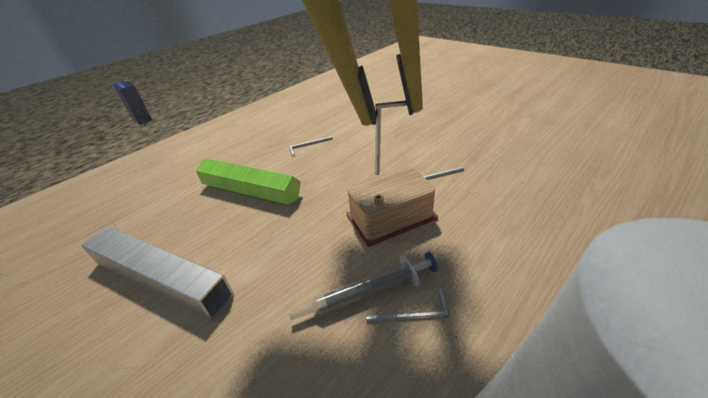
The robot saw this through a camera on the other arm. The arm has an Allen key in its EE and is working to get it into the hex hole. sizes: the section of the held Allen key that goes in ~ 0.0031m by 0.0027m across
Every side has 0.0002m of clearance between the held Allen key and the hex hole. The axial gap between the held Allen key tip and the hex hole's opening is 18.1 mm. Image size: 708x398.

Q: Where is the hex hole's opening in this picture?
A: (378, 196)
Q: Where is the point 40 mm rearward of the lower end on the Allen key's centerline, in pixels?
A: (378, 112)
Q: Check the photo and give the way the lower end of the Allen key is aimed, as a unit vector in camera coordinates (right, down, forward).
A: [0.02, 0.78, 0.62]
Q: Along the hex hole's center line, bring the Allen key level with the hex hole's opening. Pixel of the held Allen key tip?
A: (378, 196)
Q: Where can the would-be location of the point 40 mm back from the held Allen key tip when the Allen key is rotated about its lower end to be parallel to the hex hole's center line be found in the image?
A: (374, 113)
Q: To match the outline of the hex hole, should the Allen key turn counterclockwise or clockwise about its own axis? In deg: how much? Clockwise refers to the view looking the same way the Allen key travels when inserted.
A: Hard to tell from this view: probably between 1° counterclockwise and 77° counterclockwise. I'd look again from closer, or from another side.
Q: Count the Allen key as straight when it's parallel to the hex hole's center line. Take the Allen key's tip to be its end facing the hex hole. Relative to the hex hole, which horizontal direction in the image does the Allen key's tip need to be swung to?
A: Right
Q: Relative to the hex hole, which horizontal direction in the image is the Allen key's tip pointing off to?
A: Left
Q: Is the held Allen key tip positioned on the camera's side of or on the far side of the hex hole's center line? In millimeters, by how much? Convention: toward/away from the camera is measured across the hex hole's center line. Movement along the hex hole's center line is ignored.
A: 0 mm
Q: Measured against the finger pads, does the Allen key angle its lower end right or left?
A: Left
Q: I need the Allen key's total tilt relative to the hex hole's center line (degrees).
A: 4°
